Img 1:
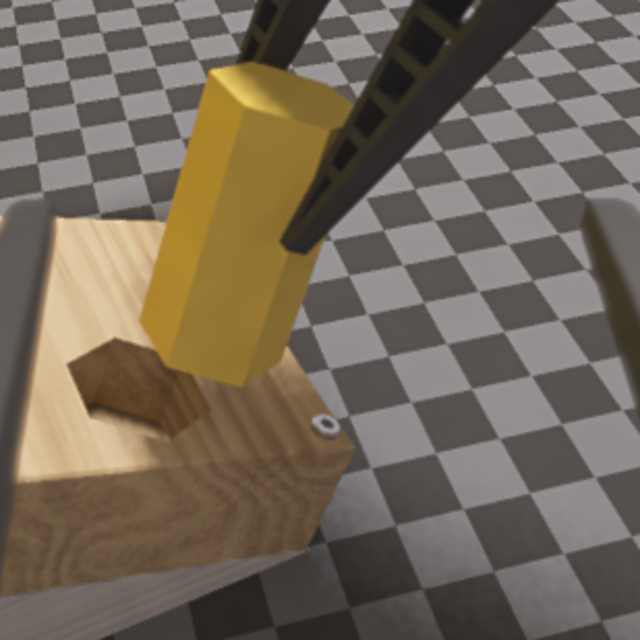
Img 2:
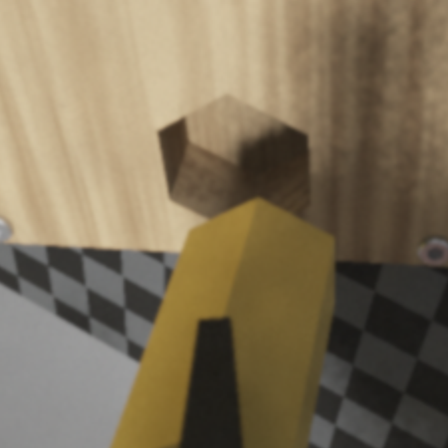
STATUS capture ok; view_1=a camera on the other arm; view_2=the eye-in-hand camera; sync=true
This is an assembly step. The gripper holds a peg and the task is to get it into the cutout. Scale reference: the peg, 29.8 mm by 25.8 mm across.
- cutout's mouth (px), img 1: [139, 386]
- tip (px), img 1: [210, 341]
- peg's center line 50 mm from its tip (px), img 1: [282, 114]
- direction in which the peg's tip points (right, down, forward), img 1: [-0.27, 0.87, 0.41]
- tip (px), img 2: [262, 267]
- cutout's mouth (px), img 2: [235, 169]
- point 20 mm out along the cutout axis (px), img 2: [214, 242]
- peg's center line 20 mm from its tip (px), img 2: [242, 343]
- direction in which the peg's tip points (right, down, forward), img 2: [0.21, -0.74, 0.64]
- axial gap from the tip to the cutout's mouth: 18 mm
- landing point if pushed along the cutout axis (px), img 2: [278, 201]
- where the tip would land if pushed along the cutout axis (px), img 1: [184, 408]
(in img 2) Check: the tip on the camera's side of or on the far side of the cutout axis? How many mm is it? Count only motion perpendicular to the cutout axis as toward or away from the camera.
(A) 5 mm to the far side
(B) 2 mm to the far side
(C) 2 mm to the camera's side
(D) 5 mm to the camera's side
A
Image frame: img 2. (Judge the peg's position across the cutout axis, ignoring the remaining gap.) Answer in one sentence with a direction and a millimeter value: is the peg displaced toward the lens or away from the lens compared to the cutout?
It is displaced 5 mm away from the lens.
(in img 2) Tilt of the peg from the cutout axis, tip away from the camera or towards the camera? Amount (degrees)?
away, 4°
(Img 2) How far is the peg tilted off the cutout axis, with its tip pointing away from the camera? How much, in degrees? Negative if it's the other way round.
4
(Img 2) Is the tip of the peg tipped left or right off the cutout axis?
right
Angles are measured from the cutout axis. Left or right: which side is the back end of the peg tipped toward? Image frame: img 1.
Left
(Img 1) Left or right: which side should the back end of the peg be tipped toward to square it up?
Right
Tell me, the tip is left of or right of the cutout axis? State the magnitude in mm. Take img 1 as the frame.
right, 10 mm
